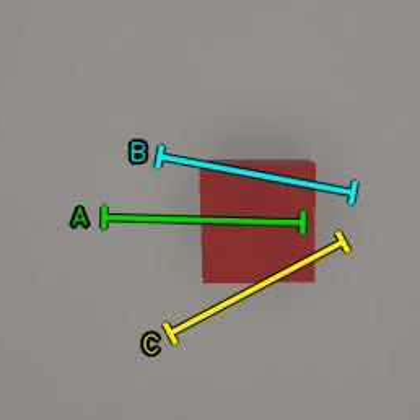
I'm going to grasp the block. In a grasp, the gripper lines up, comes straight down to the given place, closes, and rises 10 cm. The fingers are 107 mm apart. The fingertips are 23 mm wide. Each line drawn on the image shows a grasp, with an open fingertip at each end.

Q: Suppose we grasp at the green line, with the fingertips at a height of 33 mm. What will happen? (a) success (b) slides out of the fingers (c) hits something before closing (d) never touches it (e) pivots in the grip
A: c
